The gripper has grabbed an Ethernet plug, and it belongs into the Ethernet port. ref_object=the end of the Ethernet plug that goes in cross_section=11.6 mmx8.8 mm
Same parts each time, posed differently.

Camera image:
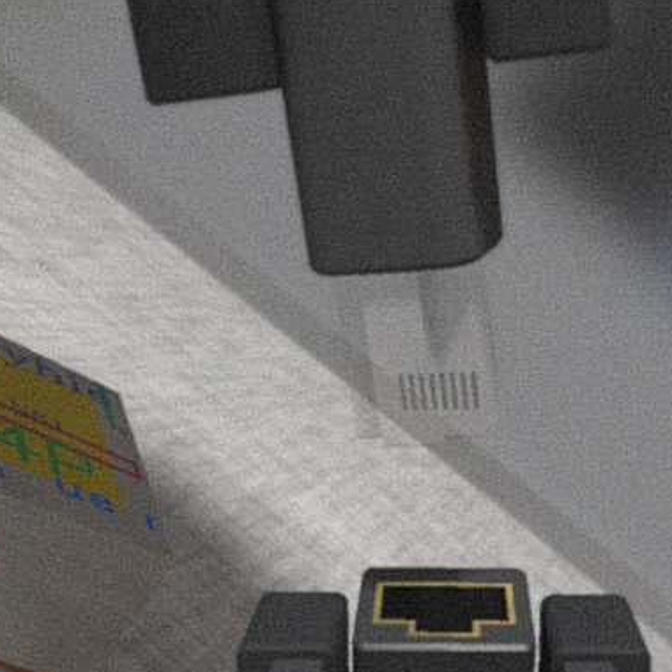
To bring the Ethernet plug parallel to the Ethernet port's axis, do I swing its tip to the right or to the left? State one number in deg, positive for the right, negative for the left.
-7.1

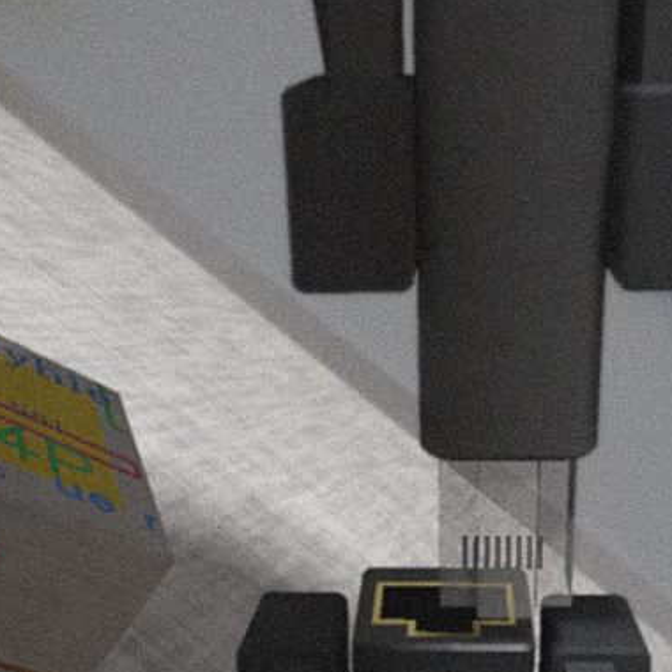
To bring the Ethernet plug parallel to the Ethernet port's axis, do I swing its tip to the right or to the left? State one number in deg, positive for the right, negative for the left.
-0.9

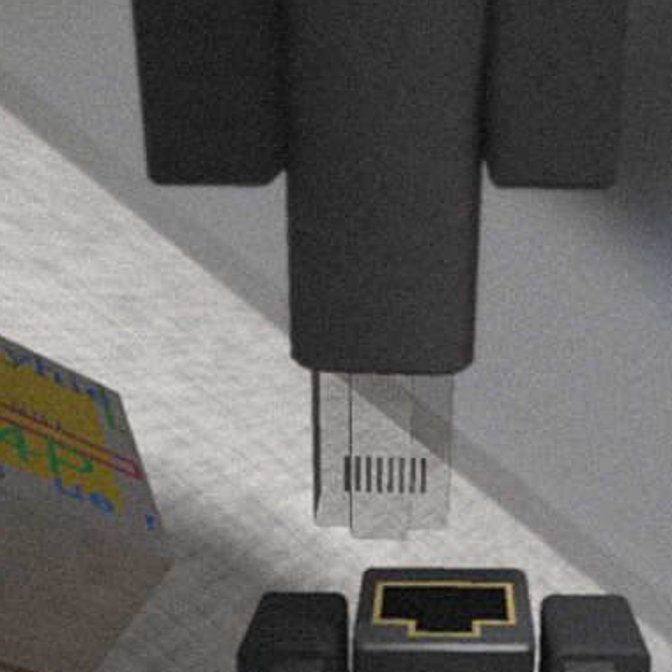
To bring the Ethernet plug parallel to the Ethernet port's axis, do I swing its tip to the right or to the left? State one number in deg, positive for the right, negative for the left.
+1.3

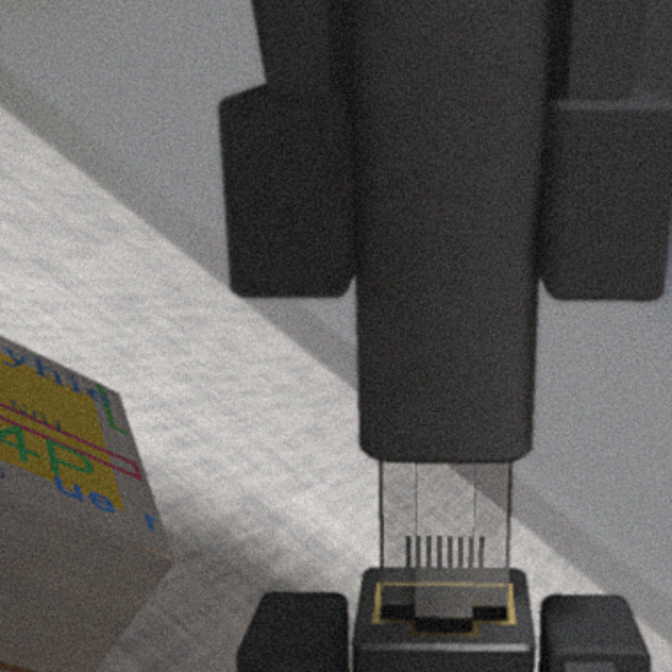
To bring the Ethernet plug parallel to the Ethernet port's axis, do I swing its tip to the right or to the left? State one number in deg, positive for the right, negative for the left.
0.0

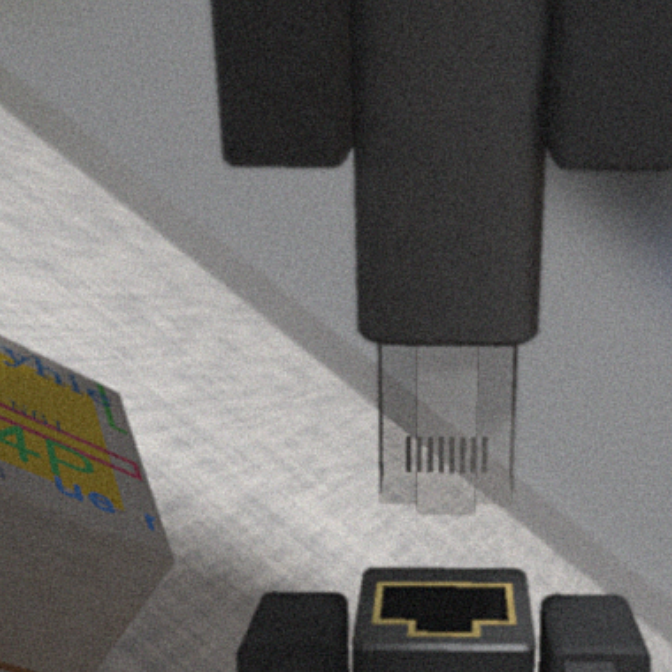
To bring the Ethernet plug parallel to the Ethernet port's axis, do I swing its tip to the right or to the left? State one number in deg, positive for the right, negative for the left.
+0.1

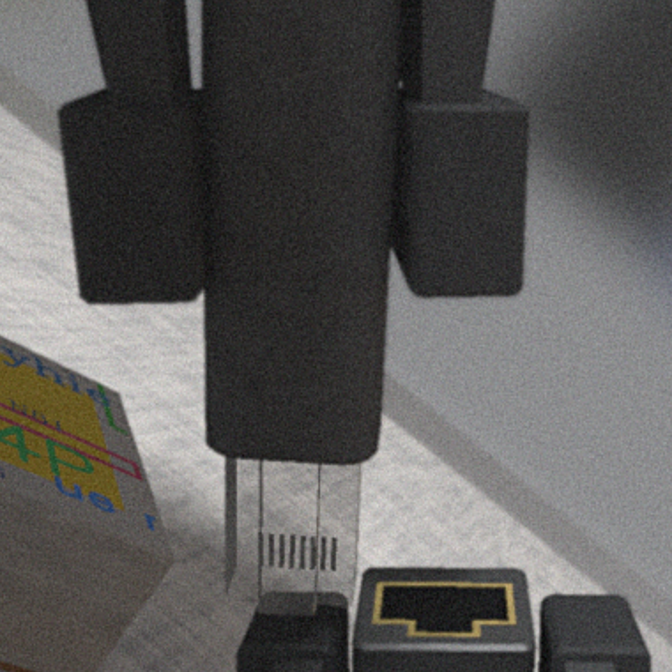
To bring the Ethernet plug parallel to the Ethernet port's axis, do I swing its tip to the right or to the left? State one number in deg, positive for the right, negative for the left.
+3.7
